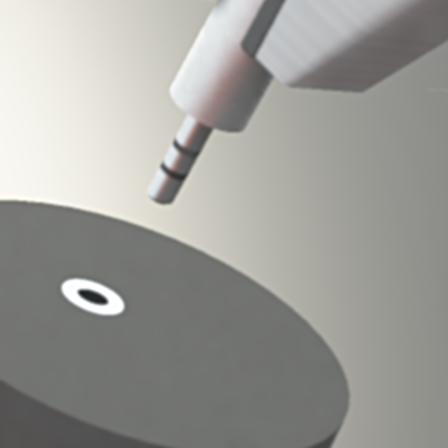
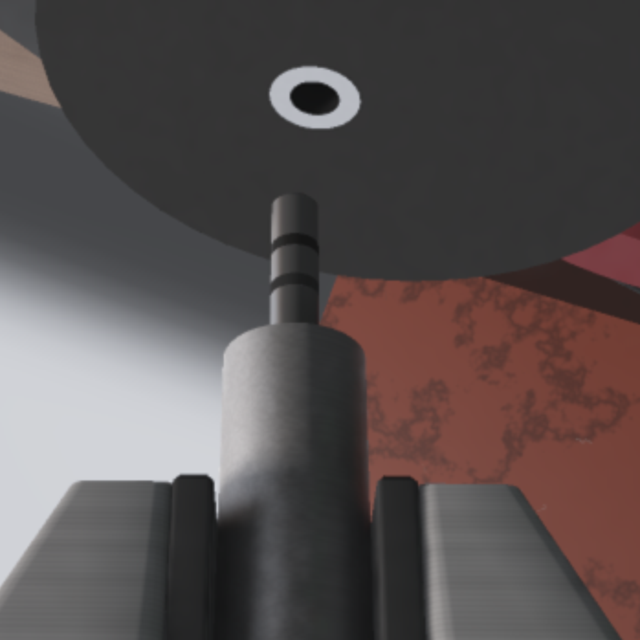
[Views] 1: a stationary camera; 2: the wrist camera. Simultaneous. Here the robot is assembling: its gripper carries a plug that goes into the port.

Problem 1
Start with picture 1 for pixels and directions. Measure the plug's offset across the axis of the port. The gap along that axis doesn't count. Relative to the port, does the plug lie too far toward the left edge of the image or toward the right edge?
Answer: It lies too far toward the right edge.
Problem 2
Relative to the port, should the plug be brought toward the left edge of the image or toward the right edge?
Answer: It should be brought toward the left edge.
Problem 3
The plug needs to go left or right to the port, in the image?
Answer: Left
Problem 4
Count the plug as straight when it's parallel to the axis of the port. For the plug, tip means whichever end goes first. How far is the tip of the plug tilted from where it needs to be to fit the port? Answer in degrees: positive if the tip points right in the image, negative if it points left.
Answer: -5°
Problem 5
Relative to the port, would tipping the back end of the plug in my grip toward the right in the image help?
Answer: No
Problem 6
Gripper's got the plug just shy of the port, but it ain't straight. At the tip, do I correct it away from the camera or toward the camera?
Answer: Toward
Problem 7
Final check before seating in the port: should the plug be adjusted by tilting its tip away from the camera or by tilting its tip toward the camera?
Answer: It should be adjusted by tilting its tip 4° toward the camera.
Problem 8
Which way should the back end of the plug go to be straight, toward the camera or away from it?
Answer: Away from the camera, by 4°.
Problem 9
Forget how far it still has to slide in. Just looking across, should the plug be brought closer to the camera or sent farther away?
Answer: closer
